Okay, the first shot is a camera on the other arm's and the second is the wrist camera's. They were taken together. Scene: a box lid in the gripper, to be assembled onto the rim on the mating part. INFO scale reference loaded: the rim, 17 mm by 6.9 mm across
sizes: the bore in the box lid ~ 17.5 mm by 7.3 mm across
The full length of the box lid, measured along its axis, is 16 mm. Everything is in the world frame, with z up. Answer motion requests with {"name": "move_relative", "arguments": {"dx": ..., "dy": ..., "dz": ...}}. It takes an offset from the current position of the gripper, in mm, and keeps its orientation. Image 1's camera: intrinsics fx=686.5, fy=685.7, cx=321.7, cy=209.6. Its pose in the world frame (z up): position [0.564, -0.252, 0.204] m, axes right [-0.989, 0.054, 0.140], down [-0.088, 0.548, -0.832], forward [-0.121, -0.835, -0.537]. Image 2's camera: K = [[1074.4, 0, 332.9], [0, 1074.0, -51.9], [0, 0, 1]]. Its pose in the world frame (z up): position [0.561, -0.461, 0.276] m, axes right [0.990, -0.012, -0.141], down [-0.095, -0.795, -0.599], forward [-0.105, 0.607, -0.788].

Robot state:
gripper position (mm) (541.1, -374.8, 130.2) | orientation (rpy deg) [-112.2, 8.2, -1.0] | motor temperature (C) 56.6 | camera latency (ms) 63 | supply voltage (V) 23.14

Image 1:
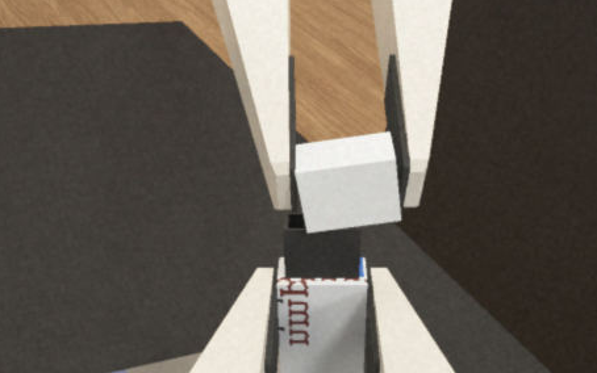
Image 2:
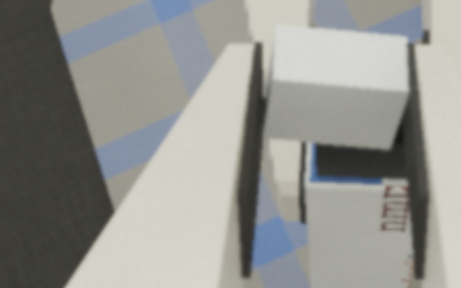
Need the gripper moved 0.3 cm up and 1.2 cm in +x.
{"name": "move_relative", "arguments": {"dx": 12.0, "dy": 0.0, "dz": 3.0}}

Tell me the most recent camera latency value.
63 ms
